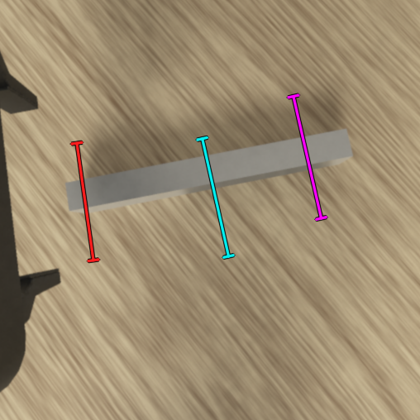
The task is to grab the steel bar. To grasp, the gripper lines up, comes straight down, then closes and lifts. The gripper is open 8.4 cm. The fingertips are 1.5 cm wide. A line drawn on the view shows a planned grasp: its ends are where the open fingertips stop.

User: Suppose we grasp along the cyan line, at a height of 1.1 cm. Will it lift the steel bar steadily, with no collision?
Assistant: Yes
